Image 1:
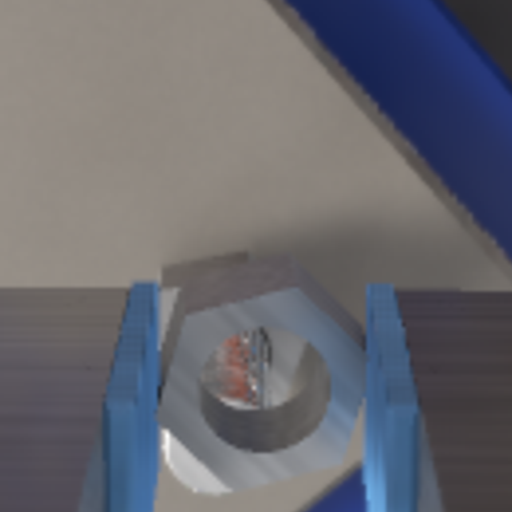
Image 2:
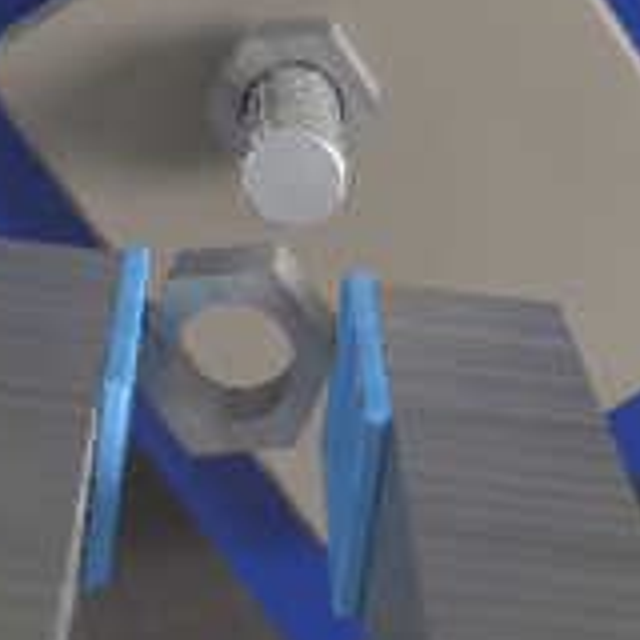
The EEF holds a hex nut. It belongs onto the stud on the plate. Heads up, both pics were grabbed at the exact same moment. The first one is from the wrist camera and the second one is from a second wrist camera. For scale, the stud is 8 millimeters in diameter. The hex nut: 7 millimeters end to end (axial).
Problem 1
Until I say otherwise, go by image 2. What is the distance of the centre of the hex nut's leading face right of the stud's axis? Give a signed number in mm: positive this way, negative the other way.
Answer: -4
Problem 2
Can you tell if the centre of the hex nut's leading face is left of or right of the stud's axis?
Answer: left
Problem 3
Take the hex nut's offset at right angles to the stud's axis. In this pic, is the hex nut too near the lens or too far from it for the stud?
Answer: Too far
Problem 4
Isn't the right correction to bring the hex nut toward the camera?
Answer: Yes
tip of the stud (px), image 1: (217, 446)
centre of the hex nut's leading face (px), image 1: (256, 350)
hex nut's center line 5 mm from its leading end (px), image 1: (262, 379)
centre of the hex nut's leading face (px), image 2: (240, 330)
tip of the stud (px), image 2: (293, 180)
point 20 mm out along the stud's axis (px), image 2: (294, 277)
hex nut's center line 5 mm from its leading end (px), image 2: (234, 354)
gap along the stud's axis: 6 mm
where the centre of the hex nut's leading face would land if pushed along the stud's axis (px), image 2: (242, 297)
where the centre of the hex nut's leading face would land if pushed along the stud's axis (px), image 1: (255, 319)
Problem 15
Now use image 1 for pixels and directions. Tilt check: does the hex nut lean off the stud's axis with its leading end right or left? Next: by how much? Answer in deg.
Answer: 4° left
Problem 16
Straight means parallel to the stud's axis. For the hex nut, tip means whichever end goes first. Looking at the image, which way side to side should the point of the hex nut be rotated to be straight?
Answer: Right
